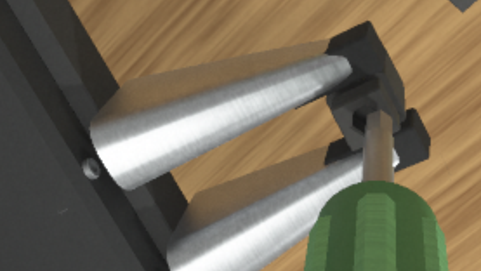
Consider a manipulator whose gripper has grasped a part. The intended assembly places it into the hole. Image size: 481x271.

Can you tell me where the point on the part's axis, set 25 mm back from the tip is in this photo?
[377, 172]
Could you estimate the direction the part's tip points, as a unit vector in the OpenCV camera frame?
[0.14, -0.39, 0.91]
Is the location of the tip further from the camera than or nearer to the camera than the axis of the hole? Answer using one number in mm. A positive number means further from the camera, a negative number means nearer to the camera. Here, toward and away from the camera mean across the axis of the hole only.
-1
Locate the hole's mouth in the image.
[365, 120]
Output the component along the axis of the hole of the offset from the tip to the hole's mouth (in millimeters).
2
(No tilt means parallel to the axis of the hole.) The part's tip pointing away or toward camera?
toward
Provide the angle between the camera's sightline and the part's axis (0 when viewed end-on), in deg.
23
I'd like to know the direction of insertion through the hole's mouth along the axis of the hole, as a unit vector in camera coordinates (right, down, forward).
[0.13, -0.34, 0.93]
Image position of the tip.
[378, 121]
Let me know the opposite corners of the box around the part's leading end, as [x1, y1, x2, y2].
[365, 109, 391, 134]
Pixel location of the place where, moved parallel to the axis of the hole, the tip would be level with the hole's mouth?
[378, 118]
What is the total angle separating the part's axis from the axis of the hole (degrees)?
3
